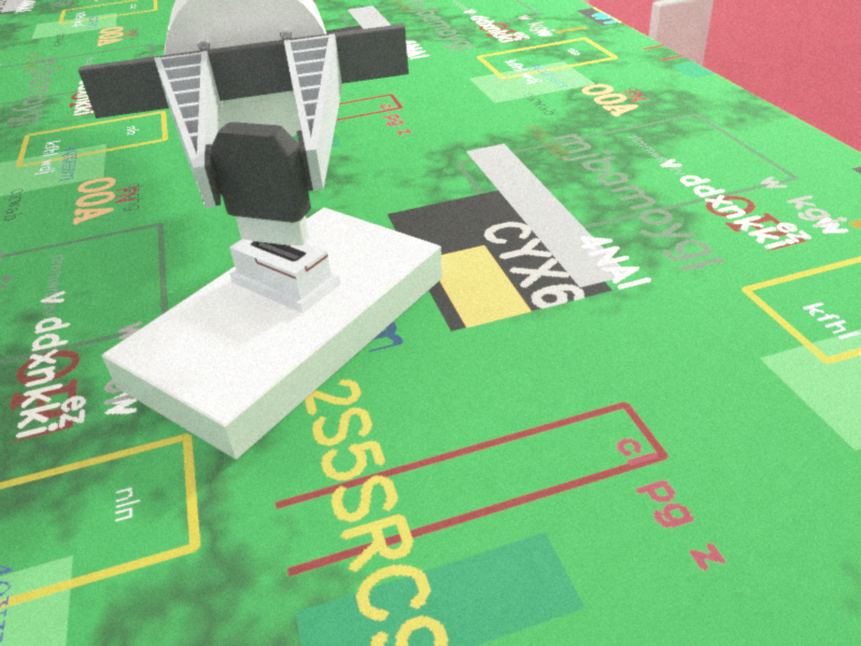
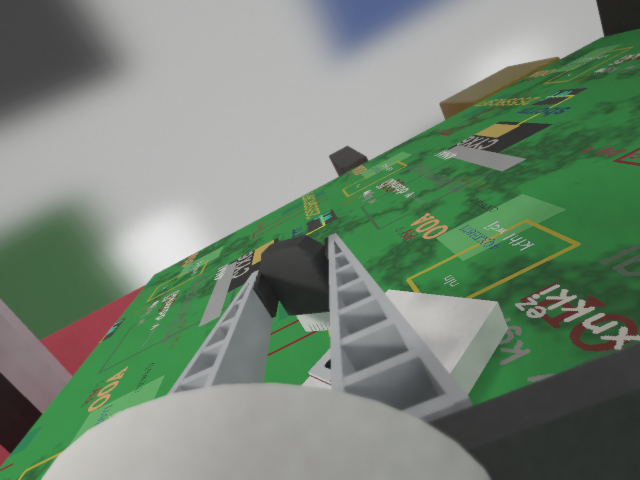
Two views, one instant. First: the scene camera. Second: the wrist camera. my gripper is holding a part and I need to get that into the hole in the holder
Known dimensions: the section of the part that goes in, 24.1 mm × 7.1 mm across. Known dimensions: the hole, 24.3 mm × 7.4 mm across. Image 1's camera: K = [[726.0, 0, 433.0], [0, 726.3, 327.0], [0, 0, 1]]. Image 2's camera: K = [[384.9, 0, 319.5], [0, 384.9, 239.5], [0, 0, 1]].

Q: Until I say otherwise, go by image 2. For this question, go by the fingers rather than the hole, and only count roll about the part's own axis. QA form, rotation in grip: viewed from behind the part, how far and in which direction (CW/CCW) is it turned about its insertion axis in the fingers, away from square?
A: 29.5° CW
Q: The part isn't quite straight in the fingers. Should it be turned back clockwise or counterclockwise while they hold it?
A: It should be turned back counterclockwise, 29.5 degrees.
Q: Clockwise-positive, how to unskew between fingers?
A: -29.5°
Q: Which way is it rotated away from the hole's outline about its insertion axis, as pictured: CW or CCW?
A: CCW
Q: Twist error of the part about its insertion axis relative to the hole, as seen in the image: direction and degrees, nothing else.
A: counterclockwise 18.4°
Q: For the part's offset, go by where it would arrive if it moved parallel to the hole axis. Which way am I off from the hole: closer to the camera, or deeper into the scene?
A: Deeper into the scene.
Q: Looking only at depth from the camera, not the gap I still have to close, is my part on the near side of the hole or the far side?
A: It's on the far side.
